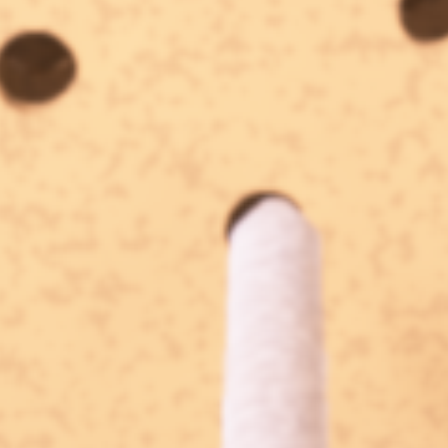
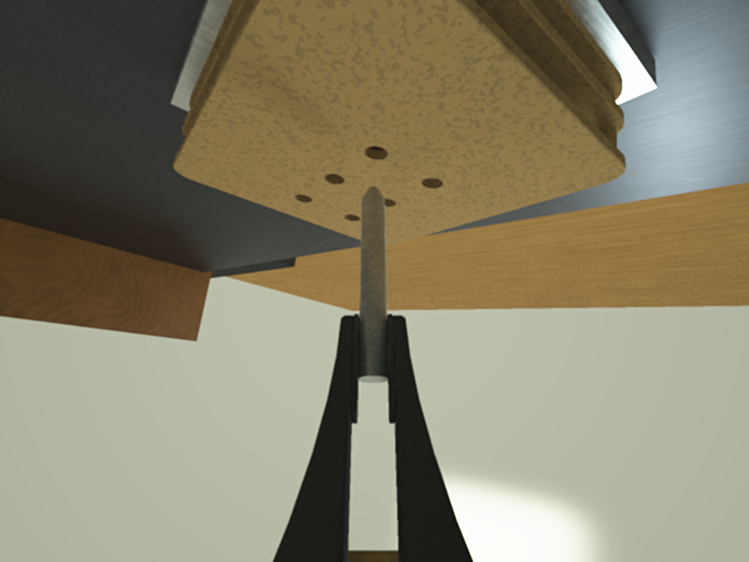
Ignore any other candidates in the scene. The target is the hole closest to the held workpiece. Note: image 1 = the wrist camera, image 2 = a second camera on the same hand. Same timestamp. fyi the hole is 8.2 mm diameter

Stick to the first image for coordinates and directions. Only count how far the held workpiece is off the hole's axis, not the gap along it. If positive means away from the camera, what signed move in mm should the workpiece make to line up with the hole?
+4.8 mm
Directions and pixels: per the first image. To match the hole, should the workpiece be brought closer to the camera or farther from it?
Farther
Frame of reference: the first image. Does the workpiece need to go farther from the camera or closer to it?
Farther from the camera, by 4.8 mm.
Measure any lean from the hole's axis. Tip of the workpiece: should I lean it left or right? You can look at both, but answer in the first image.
Left.
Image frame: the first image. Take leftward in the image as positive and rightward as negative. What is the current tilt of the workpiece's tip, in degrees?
-11°
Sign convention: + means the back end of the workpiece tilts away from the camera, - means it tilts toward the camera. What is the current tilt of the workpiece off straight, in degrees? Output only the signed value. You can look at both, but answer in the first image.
+13
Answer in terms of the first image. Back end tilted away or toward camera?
away
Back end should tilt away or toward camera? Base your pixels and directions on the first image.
toward
